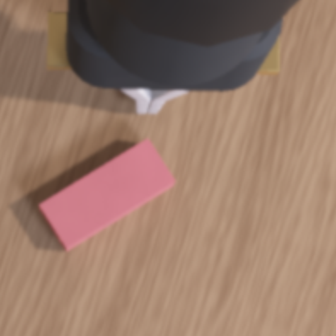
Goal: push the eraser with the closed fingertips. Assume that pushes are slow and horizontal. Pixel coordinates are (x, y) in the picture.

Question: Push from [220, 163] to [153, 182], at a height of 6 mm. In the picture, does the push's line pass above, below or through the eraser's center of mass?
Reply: Through it

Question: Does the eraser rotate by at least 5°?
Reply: No.
